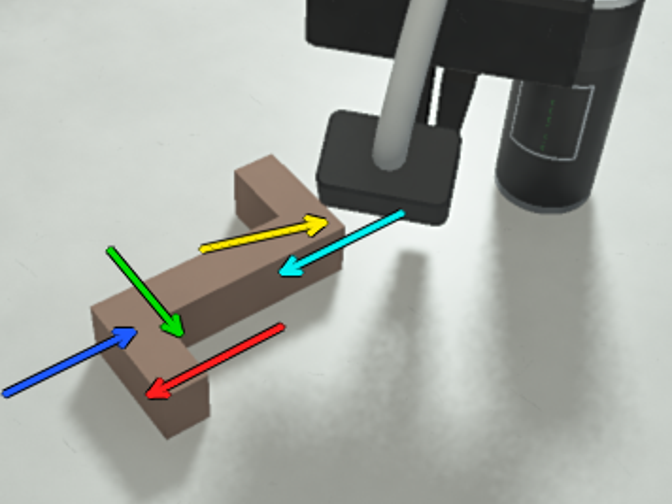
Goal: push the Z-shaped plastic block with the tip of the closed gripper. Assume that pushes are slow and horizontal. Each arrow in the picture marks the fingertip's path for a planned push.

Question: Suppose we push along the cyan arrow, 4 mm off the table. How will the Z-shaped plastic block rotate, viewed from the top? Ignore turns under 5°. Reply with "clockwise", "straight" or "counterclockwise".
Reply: straight
